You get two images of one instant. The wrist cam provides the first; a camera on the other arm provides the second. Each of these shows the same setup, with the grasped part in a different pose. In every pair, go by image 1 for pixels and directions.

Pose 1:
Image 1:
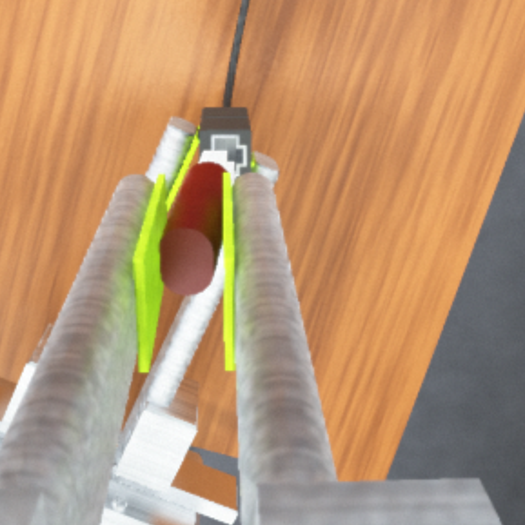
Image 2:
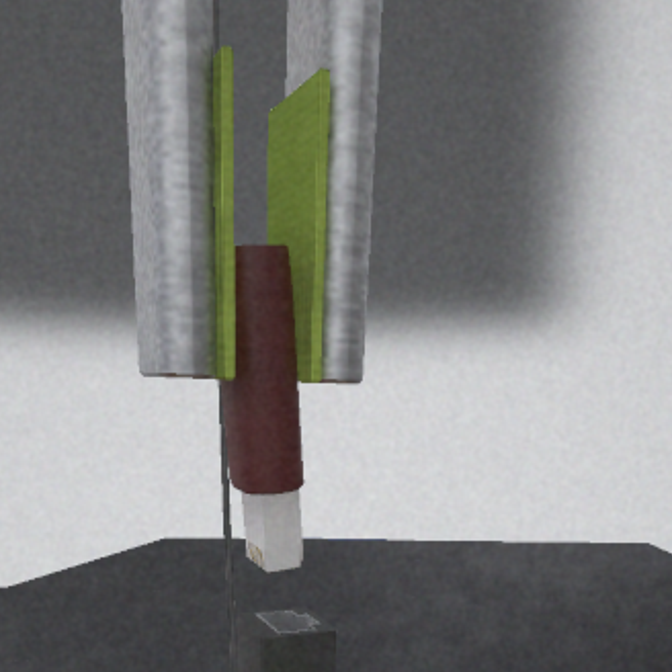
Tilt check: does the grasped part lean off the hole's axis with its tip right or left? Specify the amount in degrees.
6° right
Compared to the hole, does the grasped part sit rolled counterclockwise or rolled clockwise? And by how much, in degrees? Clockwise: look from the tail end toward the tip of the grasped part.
0°
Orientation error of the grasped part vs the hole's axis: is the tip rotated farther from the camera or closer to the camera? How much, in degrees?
2° closer
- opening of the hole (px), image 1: [225, 156]
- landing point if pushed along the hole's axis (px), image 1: [216, 156]

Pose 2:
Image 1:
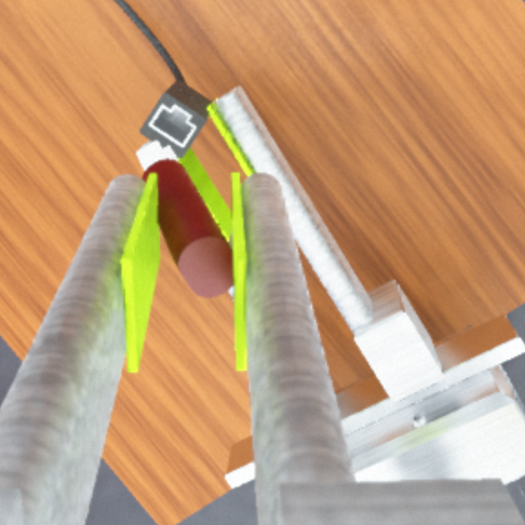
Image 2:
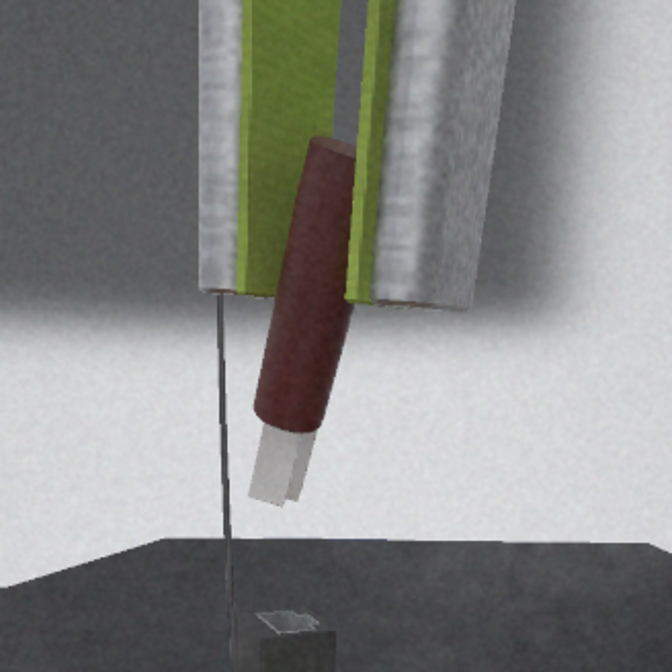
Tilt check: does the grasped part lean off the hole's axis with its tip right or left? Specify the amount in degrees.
21° left
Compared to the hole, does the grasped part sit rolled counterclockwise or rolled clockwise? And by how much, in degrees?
29° clockwise
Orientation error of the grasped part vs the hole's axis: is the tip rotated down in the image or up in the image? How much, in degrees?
10° up
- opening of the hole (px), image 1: [172, 126]
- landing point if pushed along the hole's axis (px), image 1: [170, 139]

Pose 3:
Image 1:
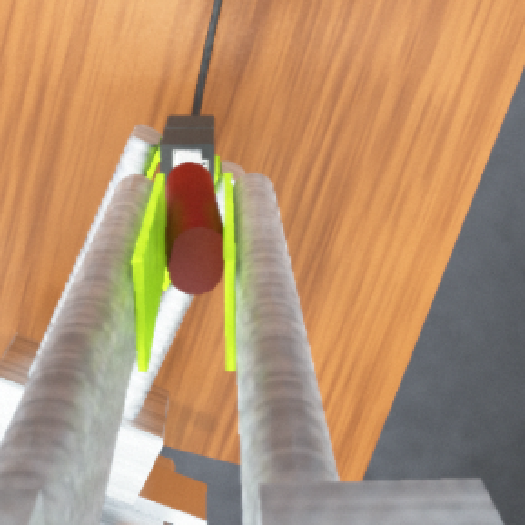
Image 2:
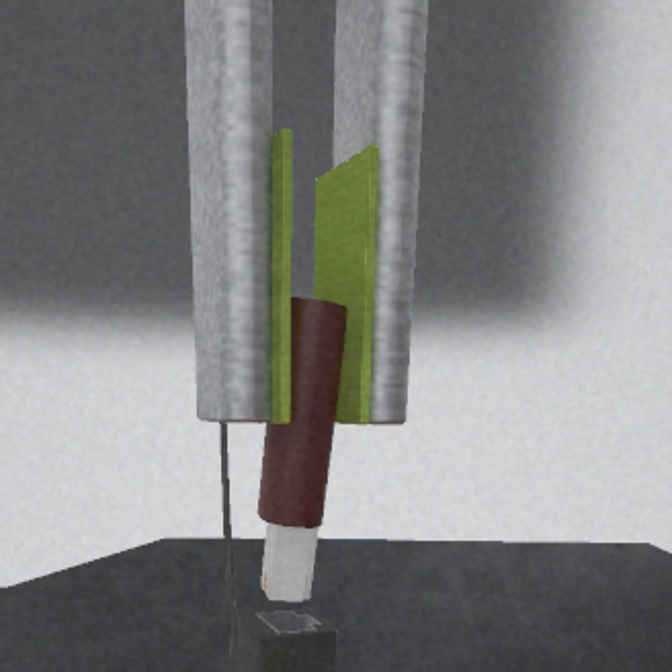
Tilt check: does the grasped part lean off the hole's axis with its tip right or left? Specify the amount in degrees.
6° left
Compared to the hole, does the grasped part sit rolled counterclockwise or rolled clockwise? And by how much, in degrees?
12° clockwise
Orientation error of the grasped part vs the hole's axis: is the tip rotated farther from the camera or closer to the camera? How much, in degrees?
1° farther
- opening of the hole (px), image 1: [187, 170]
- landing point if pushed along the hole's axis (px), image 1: [186, 164]
